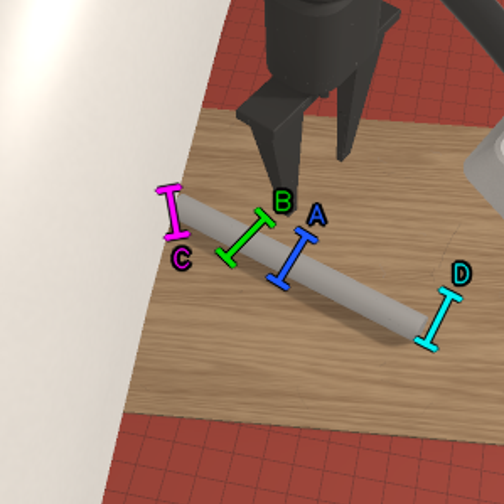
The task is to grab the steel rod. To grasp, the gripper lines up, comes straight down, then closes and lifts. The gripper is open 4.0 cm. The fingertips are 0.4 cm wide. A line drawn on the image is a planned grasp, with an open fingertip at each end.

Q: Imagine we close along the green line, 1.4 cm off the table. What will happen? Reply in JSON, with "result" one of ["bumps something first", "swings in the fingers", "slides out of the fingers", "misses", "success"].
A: {"result": "slides out of the fingers"}
